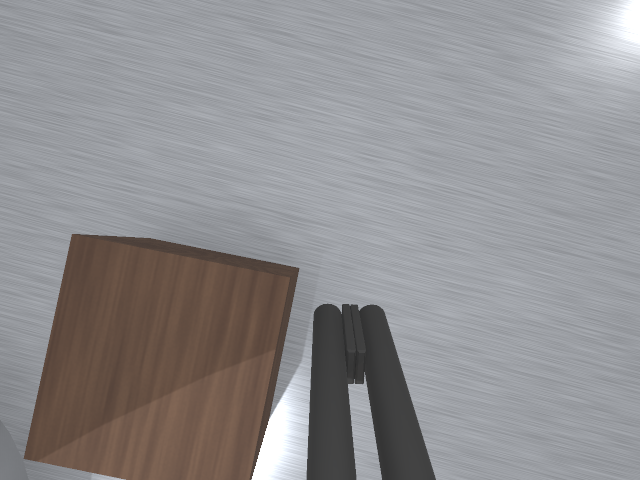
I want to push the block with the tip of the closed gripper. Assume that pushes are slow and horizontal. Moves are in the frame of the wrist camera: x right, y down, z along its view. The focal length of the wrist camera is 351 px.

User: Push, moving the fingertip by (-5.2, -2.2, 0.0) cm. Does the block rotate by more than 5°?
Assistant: Yes
